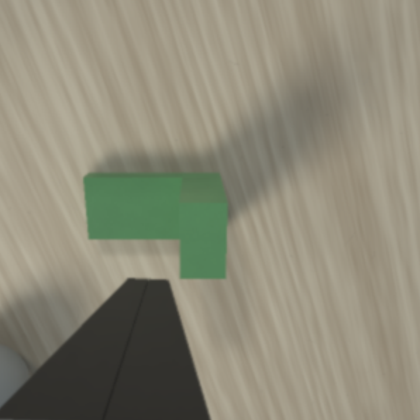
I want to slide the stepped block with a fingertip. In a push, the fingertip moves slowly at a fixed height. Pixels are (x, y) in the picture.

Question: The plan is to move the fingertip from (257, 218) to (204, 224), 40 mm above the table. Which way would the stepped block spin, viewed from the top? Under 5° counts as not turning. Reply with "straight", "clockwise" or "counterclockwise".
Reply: straight

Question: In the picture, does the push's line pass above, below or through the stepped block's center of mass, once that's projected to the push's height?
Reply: Through it

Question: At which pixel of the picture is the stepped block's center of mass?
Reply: (178, 214)

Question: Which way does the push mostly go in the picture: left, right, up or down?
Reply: left
